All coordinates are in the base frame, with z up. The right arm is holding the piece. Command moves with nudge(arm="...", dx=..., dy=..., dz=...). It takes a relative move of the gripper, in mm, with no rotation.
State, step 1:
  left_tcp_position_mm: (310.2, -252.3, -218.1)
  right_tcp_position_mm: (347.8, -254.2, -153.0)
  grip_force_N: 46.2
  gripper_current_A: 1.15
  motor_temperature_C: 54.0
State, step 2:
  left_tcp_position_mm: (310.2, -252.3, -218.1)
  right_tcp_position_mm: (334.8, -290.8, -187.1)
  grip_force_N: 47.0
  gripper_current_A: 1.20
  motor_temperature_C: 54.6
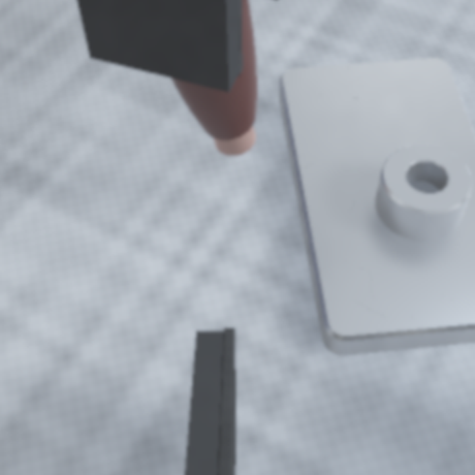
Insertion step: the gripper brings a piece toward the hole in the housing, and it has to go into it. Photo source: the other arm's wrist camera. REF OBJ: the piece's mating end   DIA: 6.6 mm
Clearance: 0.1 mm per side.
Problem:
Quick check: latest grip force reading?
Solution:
47.0 N
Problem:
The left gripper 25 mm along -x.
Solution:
nudge(arm="left", dx=-25.0, dy=0.0, dz=0.0)
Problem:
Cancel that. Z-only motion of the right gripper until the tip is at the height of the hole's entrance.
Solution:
nudge(arm="right", dx=0.0, dy=0.0, dz=-5.4)
